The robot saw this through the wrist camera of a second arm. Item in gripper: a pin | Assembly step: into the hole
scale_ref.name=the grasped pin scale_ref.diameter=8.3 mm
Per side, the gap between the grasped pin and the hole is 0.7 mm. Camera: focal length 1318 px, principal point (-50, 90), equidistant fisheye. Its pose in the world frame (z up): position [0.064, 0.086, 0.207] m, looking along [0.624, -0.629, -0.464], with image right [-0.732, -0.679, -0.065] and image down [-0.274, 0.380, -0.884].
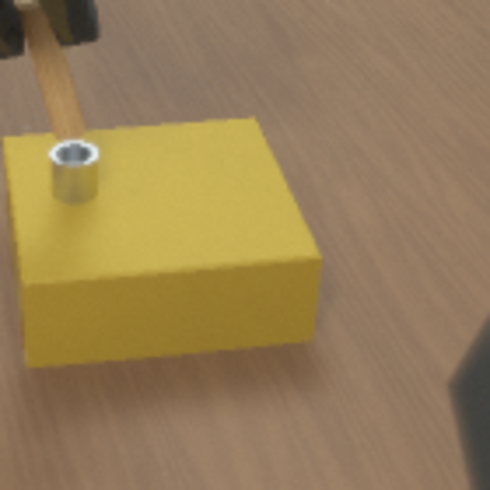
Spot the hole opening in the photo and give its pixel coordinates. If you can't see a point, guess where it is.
(74, 153)

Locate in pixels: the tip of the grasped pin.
(71, 136)

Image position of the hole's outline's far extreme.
(73, 144)

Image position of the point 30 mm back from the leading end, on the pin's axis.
(41, 32)

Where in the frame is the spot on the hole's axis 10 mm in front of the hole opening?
(73, 118)

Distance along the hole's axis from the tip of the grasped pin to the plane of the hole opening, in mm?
5.1 mm

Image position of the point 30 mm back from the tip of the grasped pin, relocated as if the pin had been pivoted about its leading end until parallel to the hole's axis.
(68, 28)

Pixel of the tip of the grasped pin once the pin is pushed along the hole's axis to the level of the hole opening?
(72, 154)

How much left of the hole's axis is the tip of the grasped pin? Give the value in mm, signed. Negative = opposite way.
0.5

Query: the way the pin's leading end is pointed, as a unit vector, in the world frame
[-0.17, -0.14, -0.98]

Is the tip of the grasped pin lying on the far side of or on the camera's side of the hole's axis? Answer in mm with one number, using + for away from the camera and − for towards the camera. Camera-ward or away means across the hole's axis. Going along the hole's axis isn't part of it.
-0.5

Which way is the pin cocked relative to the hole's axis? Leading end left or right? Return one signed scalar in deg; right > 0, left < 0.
13

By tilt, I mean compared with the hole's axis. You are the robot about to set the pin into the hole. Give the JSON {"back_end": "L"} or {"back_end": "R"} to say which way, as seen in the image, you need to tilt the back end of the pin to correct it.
{"back_end": "R"}

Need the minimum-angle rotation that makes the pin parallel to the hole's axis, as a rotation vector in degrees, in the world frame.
[8, -10, 0]
